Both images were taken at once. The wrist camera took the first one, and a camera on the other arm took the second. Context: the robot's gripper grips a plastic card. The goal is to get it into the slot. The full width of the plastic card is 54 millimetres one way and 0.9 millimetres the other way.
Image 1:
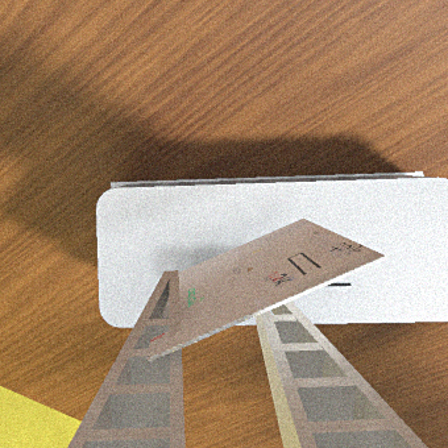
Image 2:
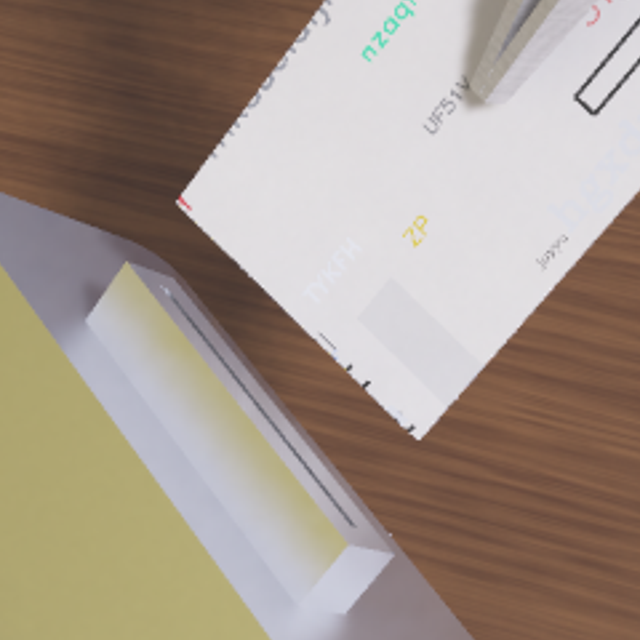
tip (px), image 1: [234, 249]
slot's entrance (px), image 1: [276, 285]
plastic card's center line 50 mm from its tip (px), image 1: [248, 276]
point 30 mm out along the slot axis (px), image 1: [287, 306]
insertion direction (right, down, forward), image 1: [0.06, 0.03, 1.00]
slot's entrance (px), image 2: [254, 400]
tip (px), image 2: [295, 320]
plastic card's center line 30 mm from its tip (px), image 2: [420, 164]
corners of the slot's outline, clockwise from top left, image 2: [164, 290], [170, 292], [353, 523], [347, 521]
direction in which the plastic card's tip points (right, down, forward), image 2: [-0.60, 0.68, 0.42]
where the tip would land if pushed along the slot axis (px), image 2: [266, 357]
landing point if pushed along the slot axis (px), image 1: [233, 246]
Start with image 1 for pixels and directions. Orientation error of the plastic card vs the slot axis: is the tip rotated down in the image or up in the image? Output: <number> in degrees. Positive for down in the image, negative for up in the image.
0.6
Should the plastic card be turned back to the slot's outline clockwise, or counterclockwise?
clockwise
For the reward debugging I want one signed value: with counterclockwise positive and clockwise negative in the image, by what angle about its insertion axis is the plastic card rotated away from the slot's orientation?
21.6°
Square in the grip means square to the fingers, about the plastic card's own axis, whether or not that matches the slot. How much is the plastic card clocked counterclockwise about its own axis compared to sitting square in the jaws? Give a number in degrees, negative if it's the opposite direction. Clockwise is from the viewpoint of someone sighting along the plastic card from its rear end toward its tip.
21.6
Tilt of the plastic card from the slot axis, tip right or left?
left
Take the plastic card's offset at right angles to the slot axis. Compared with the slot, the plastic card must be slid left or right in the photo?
Right
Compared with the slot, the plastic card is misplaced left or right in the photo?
Left
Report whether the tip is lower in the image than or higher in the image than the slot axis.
higher
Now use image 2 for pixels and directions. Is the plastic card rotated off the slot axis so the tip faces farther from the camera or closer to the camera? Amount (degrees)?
farther, 0.8°
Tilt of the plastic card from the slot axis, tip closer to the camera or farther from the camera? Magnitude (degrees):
farther, 0.8°
